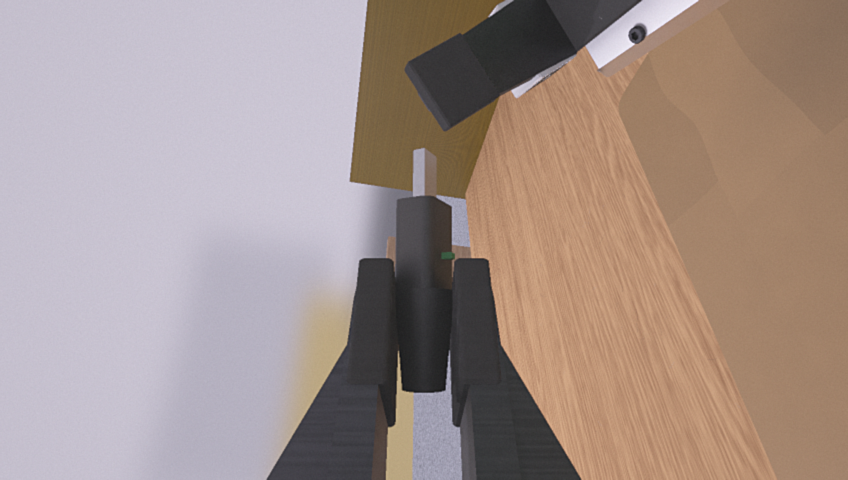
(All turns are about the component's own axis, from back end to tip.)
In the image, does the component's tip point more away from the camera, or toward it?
away
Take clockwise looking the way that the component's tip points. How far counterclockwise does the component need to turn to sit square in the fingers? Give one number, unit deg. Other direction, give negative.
-28
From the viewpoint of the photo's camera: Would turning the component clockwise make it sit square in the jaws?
yes
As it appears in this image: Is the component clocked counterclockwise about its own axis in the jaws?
yes
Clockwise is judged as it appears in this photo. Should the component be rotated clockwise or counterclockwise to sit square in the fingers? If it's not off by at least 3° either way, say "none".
clockwise
